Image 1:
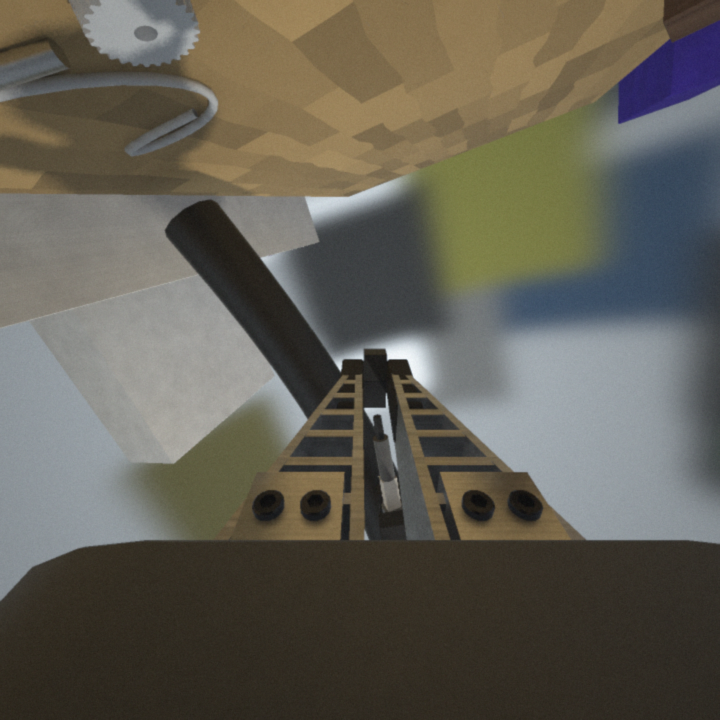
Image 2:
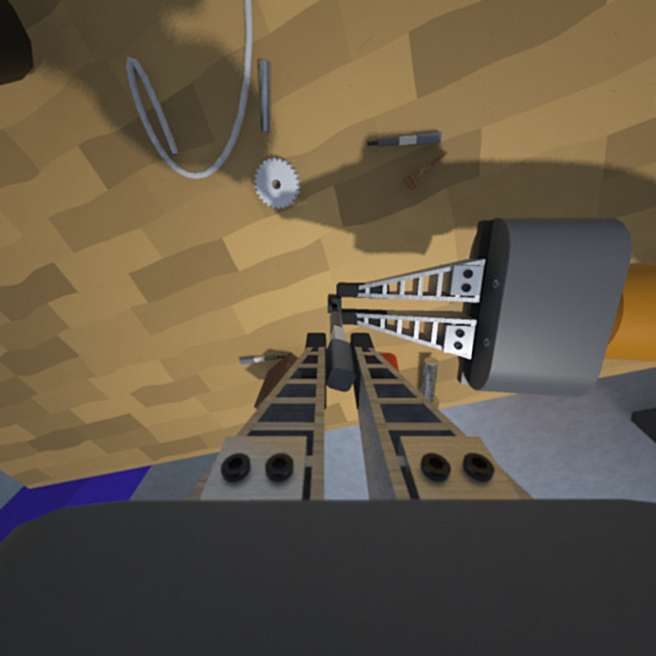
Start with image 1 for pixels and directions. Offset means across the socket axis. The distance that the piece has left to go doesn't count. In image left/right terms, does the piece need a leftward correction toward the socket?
Yes
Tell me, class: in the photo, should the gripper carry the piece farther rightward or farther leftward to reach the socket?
It should carry it farther leftward.
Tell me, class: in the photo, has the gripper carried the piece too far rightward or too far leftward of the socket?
It has carried it too far rightward.
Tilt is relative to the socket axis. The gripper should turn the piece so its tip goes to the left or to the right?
So the tip goes to the right.
